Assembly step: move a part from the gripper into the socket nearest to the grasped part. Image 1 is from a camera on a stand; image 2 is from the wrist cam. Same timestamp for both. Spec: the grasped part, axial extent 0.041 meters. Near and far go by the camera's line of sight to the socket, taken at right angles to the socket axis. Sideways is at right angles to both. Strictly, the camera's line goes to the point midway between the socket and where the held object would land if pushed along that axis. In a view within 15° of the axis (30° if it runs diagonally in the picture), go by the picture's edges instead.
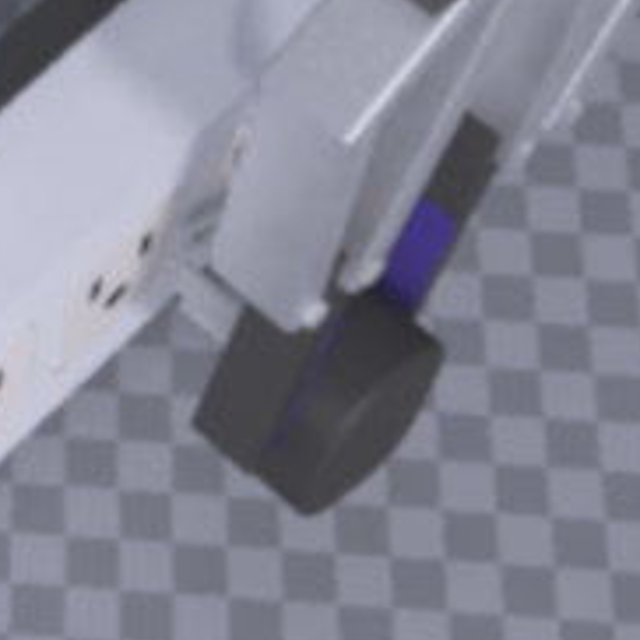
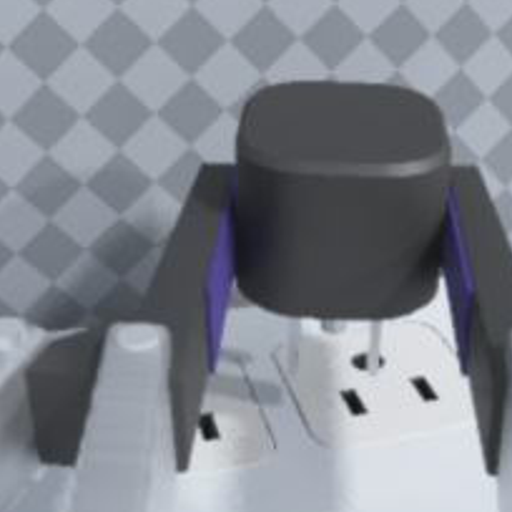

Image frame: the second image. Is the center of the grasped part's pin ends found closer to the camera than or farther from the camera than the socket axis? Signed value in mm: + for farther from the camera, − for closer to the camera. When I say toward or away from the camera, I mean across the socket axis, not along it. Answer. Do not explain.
-5

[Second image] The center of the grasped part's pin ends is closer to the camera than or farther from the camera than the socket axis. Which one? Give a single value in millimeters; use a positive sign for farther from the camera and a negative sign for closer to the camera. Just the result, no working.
-5

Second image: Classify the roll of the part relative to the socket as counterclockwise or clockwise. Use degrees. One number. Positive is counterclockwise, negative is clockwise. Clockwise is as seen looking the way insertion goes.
-18

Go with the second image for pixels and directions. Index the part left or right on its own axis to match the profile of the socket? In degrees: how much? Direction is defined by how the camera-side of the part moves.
right, 18°

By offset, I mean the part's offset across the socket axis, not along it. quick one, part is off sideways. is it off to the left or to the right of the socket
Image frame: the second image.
to the left
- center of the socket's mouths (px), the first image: (118, 280)
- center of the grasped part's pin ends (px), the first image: (195, 277)
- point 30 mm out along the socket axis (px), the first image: (251, 394)
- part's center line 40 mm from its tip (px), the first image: (374, 431)
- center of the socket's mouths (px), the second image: (378, 379)
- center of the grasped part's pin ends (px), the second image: (333, 348)
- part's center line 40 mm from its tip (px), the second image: (343, 122)
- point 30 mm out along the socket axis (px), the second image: (383, 224)
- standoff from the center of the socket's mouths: 10 mm
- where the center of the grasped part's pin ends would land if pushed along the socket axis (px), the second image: (333, 394)
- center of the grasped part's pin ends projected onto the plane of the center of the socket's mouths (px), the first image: (154, 242)

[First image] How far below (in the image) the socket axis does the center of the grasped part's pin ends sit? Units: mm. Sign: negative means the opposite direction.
-9

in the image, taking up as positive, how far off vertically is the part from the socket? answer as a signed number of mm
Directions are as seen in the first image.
+9 mm
